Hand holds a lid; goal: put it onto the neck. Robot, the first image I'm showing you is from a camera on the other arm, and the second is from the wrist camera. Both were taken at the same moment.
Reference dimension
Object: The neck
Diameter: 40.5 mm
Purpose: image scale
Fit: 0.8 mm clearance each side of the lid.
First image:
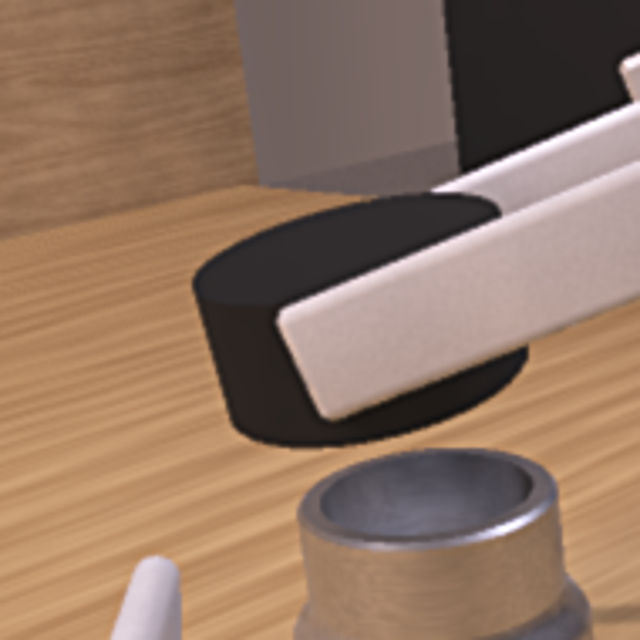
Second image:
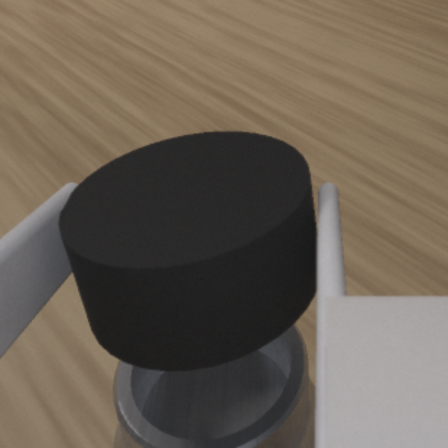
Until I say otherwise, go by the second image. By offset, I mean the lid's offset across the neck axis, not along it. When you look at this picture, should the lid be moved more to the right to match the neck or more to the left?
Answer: left

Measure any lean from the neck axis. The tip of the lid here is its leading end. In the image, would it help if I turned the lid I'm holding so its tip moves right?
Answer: No

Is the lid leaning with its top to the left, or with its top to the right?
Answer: Top to the left

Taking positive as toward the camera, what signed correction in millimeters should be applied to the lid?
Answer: +5.2 mm

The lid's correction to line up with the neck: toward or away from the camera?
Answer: Toward

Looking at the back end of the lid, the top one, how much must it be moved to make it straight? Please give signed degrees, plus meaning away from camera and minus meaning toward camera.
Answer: -7°

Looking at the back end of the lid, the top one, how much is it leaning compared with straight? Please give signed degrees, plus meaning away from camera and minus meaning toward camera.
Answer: +7°
